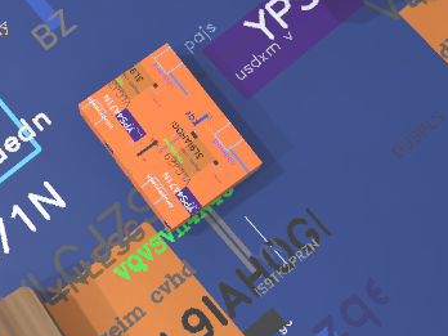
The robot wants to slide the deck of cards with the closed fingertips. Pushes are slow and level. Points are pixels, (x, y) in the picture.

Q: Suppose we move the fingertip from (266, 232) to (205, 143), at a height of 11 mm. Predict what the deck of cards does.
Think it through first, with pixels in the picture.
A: In the picture, it goes mostly up.
The center of mass is at (168, 137).
The push's line passes right of the center of mass.
Pushing up, right of the center of mass, turns it counterclockwise.
Answer: It slides, and turns counterclockwise by about 25° (seen from above).
